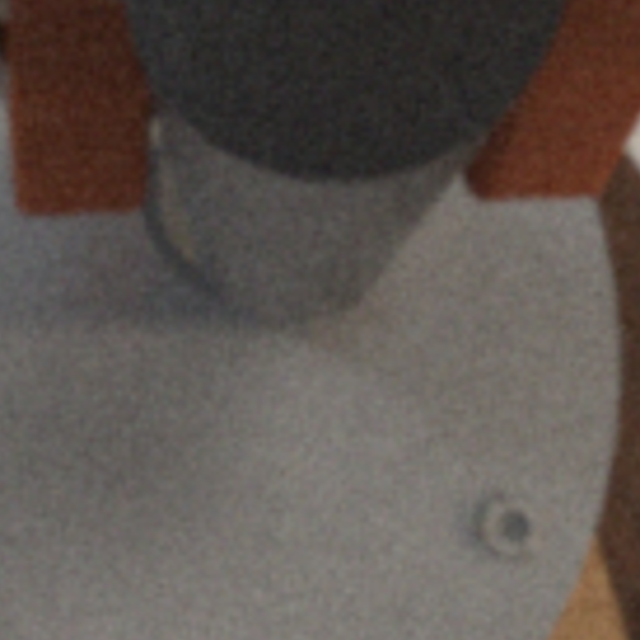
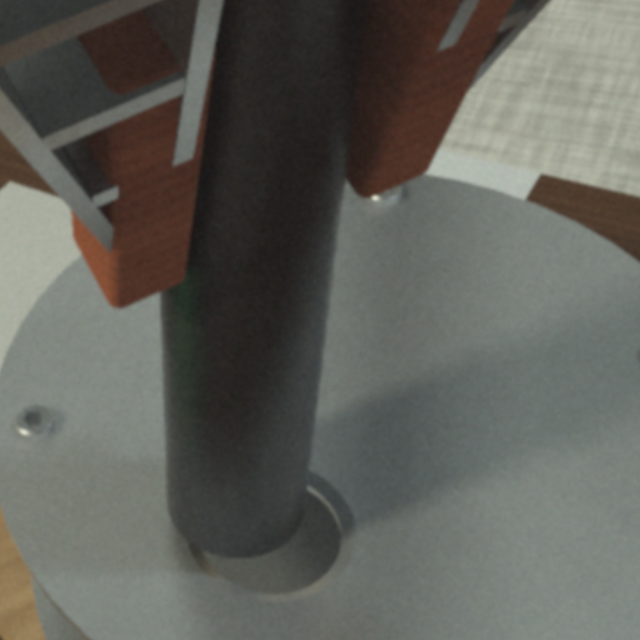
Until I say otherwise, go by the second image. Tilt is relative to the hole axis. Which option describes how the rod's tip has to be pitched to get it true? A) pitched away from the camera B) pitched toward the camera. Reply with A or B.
A
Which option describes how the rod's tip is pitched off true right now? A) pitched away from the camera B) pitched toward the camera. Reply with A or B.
B
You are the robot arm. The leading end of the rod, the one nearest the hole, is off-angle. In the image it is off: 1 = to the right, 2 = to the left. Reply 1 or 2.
2
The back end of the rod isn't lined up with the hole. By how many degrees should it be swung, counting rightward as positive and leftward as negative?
-3°
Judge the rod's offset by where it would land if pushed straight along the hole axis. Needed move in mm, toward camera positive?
2.4 mm
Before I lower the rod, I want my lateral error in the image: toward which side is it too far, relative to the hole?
The left.
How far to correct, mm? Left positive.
-4.7 mm
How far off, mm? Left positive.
4.7 mm
